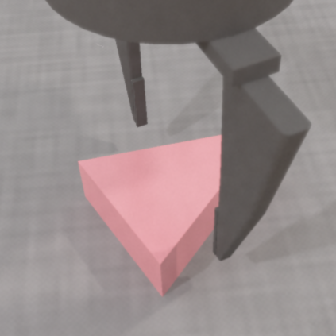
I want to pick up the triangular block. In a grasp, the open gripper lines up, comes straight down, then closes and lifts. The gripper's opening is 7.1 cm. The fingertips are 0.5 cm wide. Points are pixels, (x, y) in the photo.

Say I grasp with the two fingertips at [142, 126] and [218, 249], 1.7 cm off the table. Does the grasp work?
Yes.
